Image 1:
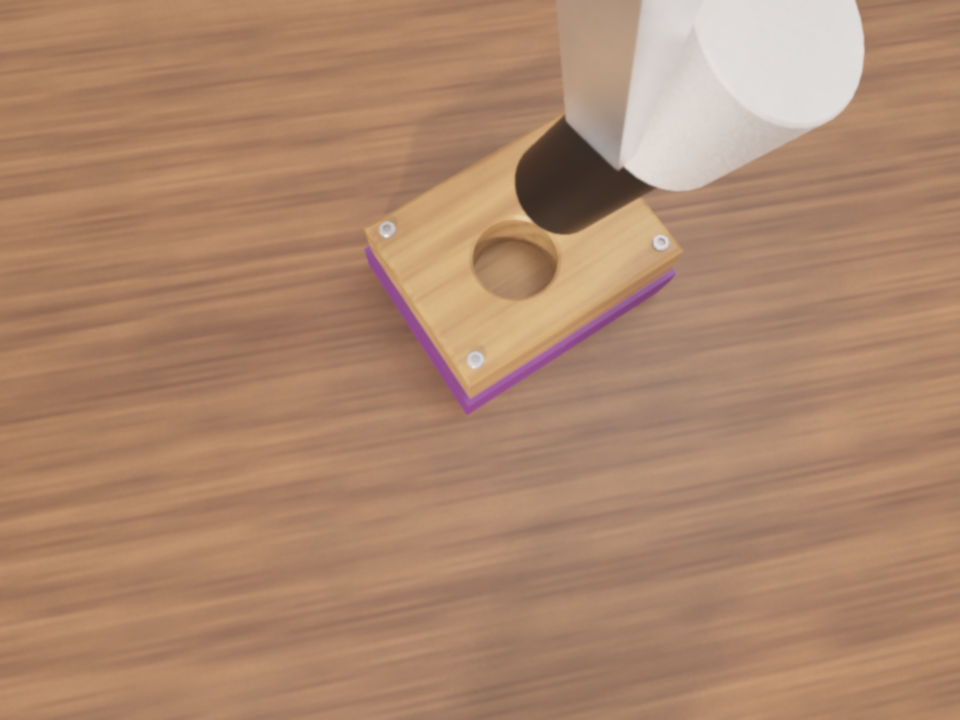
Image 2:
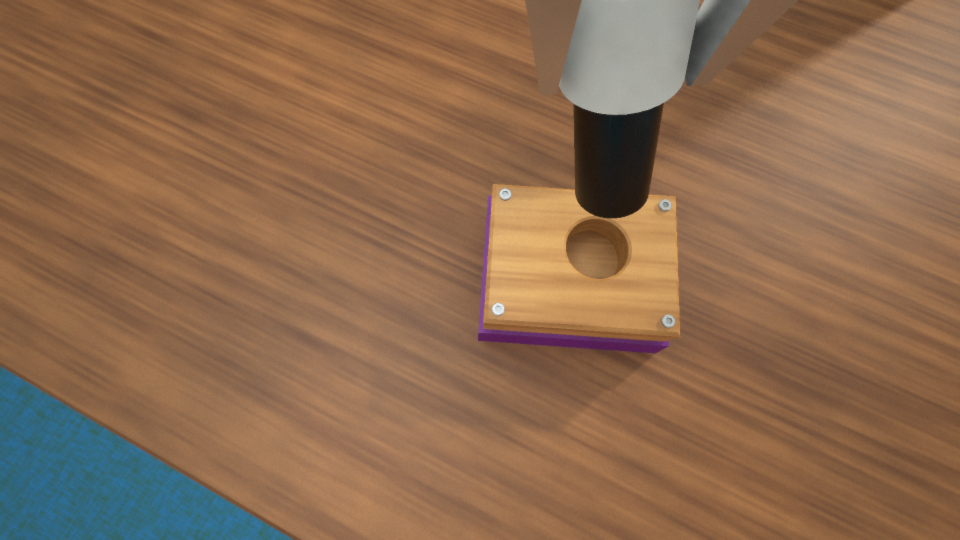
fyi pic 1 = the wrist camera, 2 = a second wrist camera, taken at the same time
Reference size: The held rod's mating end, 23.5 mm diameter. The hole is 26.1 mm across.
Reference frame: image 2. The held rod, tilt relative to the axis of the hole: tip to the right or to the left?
right

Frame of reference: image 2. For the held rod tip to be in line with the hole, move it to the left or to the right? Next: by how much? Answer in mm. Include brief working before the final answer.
Tip at (611, 194), hole at (597, 247)
Gap along the axis ≈ 42.6 mm
Pushed straight in, it lands at (584, 236)
Its miss has a component of 13.1 px to the left
Scale that way ≈ 2.42 px/mm
Offset = 13.1 / 2.42 = 5.4 mm
So: 5.4 mm right

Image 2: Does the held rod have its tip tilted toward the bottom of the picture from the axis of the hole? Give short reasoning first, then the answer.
Tip at (611, 194)
50 mm back along its center line: (621, 59)
If it were straight, that would be at (667, 108)
The difference has a component of 57.7 px toward the top of the picture
At about 3.63 px/mm, that's 57.7 / 3.63 = 15.9 mm
Its rear end leans asin(15.9 / 50) = 19° that way, so its tip points toward the bottom of the picture
So: yes

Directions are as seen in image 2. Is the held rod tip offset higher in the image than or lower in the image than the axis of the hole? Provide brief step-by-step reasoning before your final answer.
Tip at (611, 194), hole at (597, 247)
Gap along the axis ≈ 42.6 mm
Pushed straight in, it lands at (584, 236)
Its miss has a component of 11.6 px toward the top of the picture
Scale that way ≈ 2.31 px/mm
Offset = 11.6 / 2.31 = 5.0 mm
So: higher
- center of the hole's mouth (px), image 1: (515, 257)
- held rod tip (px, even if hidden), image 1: (555, 189)
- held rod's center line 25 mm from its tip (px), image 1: (608, 150)
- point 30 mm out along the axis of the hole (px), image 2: (618, 222)
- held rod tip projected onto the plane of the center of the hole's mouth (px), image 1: (539, 259)

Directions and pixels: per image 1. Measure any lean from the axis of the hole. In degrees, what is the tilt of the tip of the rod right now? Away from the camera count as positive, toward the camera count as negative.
+5°

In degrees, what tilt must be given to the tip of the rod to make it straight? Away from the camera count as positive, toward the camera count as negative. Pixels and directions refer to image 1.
-5°
